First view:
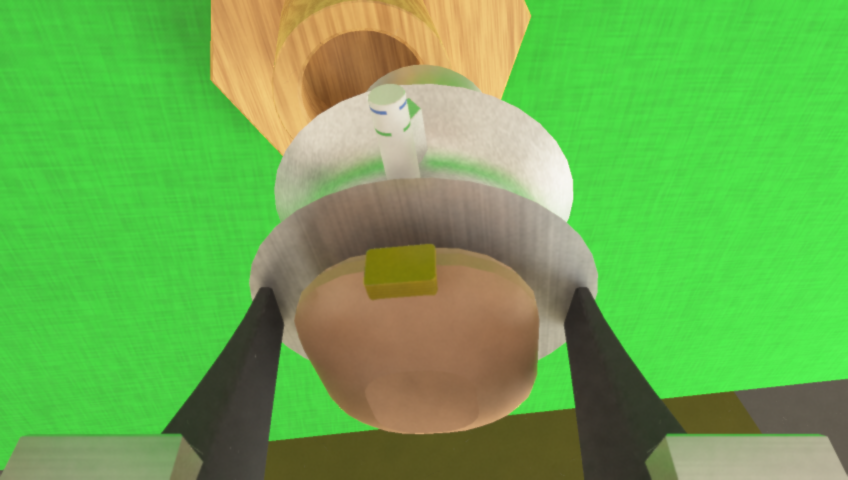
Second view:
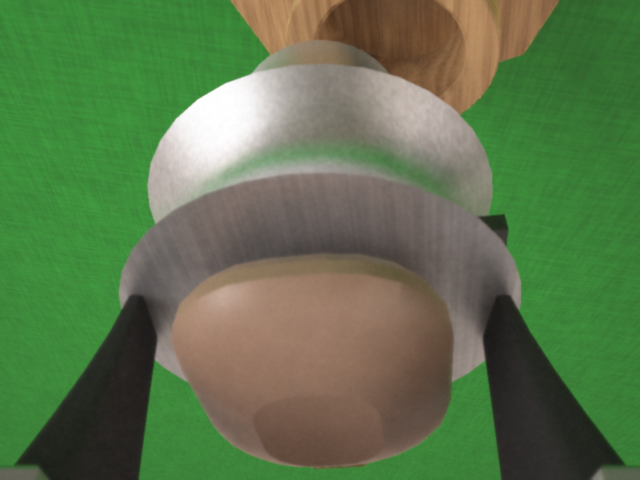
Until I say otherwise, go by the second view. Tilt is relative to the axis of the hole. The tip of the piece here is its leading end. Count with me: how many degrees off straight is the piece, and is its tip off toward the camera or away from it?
8 degrees, away from the camera.
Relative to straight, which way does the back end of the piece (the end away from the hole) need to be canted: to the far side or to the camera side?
Far side
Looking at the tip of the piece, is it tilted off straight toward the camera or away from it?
Away
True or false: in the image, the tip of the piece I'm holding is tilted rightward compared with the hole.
False
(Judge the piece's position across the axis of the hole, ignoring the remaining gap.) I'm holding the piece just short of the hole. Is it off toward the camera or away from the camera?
It's off away from the camera.
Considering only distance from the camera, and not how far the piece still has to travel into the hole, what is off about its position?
It is too far from the camera
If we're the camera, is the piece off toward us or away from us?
away from us
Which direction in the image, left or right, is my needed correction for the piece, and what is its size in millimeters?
Right, 12.6 mm
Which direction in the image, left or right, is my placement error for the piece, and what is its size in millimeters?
Left, 12.6 mm
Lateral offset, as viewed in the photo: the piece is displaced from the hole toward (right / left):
Left
